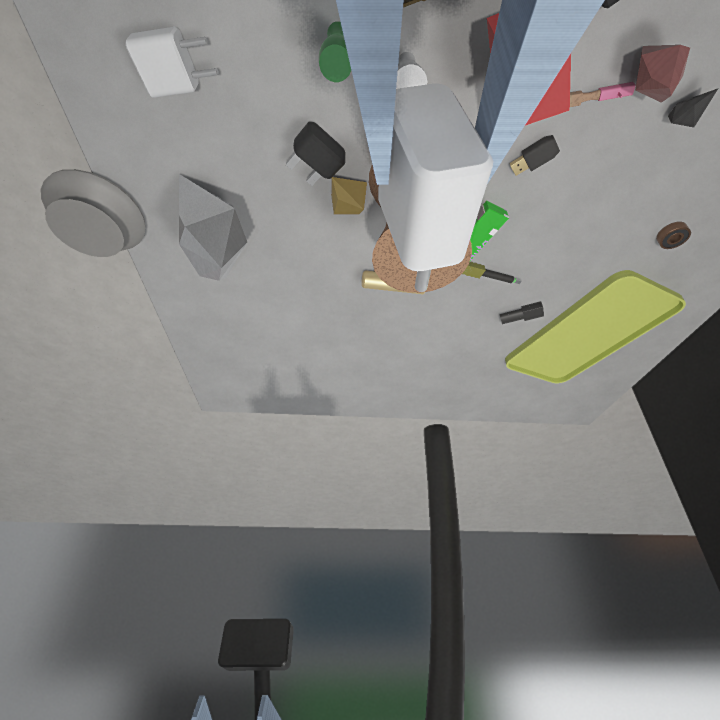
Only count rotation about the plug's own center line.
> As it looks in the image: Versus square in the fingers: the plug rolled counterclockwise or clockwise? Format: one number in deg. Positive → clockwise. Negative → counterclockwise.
-13
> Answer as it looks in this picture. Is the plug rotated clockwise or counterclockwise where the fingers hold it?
Counterclockwise
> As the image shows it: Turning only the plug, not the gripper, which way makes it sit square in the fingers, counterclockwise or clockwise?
Clockwise
